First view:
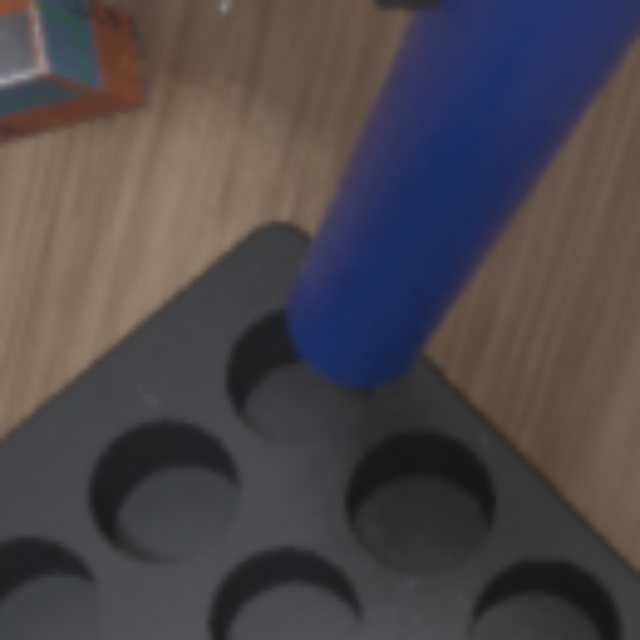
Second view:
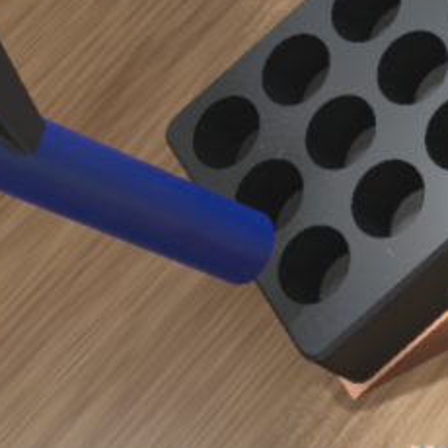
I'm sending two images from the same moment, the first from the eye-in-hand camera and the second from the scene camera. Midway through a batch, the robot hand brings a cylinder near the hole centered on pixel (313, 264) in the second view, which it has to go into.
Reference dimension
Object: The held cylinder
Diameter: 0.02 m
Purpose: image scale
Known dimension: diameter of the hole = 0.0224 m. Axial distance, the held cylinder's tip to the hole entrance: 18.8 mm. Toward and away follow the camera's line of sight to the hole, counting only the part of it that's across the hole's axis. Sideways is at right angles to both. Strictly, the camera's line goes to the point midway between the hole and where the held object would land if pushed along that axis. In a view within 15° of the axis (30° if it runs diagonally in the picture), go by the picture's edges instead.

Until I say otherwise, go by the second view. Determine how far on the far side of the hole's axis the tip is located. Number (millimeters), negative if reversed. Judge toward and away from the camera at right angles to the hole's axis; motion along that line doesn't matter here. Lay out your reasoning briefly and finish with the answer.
The second view: tip at (246, 248), hole at (313, 264)
The first view: tip at (357, 318), hole at (300, 375)
Let g be the gap along the axis, d the offset away from the second view's camera, and s the offset downward in the second view
s ≈ 5.3 mm
In the second view it looks 17.1 mm out along the axis: 0.58 g + 0.81 d - 0.01 s = 17.1
In the first view it looks 6.4 mm out along the axis: 0.36 g - 0.56 d + 0.75 s = 6.4
Solving: g = 18.8 mm, d = 7.7 mm
Answer: 7.7

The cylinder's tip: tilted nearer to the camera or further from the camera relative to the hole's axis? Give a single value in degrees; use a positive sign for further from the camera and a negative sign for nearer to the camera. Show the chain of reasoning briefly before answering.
If it were straight, the cylinder would be seen about 37° from end-on
It's seen about 50° from end-on
Its tail end leans 50 - 37 = 13° further from the camera, so its tip points nearer to the camera
Answer: -13

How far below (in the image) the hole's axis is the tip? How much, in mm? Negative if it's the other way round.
5.3
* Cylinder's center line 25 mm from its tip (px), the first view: (399, 244)
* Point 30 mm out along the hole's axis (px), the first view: (285, 295)
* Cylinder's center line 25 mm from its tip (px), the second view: (176, 219)
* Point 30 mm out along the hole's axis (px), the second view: (255, 229)
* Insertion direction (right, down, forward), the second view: [0.42, 0.41, 0.81]
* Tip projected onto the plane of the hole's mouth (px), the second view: (283, 269)
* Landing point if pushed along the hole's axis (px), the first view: (361, 367)

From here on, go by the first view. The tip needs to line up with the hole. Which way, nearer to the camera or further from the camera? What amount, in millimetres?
0.1 mm nearer

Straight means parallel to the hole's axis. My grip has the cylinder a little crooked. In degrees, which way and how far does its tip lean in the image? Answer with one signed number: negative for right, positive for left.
14°

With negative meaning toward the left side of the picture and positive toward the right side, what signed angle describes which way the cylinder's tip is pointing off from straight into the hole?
-14°

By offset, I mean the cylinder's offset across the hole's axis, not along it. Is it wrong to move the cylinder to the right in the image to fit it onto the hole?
Yes

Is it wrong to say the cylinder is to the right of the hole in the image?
No

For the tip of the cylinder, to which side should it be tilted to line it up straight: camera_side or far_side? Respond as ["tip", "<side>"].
["tip", "camera_side"]
